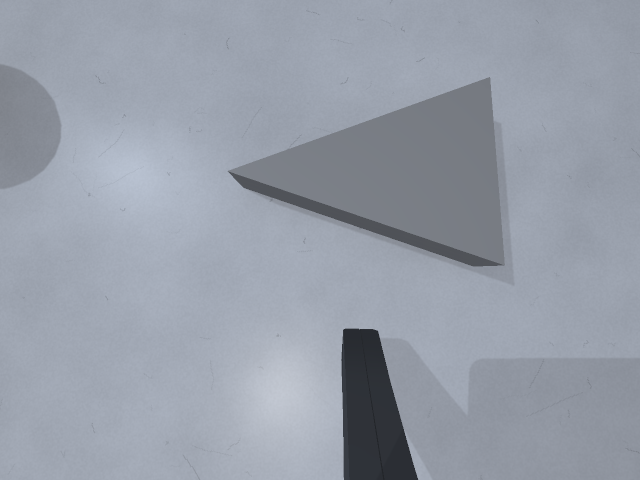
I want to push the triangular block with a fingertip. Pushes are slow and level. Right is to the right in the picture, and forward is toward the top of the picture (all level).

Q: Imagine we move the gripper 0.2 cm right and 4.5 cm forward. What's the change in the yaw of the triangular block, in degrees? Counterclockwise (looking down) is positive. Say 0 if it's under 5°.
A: -17

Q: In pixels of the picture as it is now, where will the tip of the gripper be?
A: (364, 183)

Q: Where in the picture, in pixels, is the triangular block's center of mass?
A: (398, 178)

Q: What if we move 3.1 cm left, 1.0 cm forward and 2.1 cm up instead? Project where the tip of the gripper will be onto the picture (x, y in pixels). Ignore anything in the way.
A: (221, 315)
